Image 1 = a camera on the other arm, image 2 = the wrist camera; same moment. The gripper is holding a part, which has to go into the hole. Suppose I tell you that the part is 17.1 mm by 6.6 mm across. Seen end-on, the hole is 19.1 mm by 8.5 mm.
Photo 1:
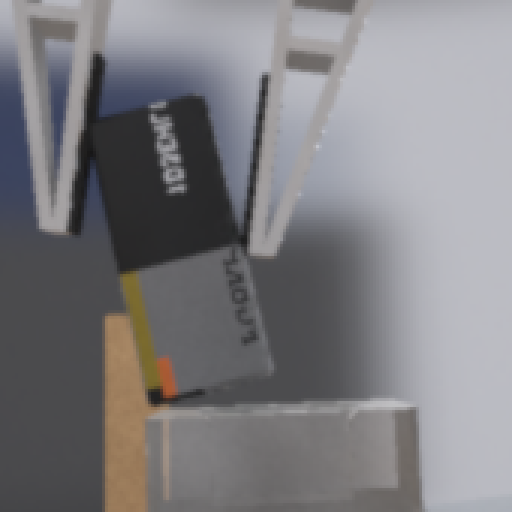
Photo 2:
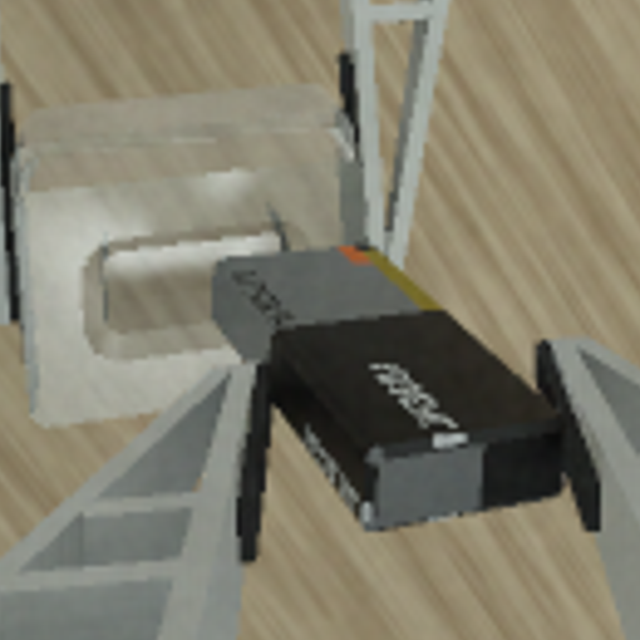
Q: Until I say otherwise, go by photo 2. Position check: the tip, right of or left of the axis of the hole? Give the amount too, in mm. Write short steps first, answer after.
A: Tip at (293, 279), hole at (200, 290)
Gap along the axis ≈ 2.6 mm
Pushed straight in, it lands at (290, 270)
Its miss has a component of 92.4 px right
Scale that way ≈ 10.09 px/mm
Offset = 92.4 / 10.09 = 9.2 mm
Final answer: 9.2 mm right
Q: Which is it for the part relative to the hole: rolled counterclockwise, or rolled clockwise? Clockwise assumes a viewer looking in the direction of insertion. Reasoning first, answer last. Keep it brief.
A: Across its tip, its midline runs from (217, 287) to (365, 272)
Matched to the hole, that would run from (217, 295) to (365, 264)
So it's rolled about 6° clockwise
Final answer: clockwise
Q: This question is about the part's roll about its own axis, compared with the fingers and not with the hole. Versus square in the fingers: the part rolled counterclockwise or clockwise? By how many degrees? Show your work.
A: Across its tip, its midline runs from (217, 287) to (365, 272)
Square in the fingers, that would run from (217, 297) to (365, 263)
So it's rolled about 7° clockwise
Final answer: 7 degrees clockwise
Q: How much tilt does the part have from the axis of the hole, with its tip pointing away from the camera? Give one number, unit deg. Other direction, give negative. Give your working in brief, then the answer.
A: Tip at (293, 279)
30 mm back along its center line: (413, 412)
If it were straight, that would be at (338, 409)
The difference has a component of 30.3 px away from the camera
At about 11.71 px/mm, that's 30.3 / 11.71 = 2.6 mm
Its back end leans asin(2.6 / 30) = 5° that way, so its tip points towards the camera
Final answer: -5
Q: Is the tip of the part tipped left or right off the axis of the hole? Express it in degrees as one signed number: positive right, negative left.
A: -11
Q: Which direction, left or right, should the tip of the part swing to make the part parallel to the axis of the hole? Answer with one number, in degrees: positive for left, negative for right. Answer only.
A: -11
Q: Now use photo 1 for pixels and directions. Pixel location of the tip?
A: (212, 391)
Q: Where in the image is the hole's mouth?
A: (280, 408)
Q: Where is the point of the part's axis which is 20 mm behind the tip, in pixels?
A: (180, 251)
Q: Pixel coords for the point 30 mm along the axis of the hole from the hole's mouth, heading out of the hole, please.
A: (272, 194)
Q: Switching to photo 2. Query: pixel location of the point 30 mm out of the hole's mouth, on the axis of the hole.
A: (221, 422)
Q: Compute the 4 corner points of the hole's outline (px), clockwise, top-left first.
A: (99, 261), (292, 238), (296, 319), (105, 344)
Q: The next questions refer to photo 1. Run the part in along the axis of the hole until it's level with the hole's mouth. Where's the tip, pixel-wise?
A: (213, 411)
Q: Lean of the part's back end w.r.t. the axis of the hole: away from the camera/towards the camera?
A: away
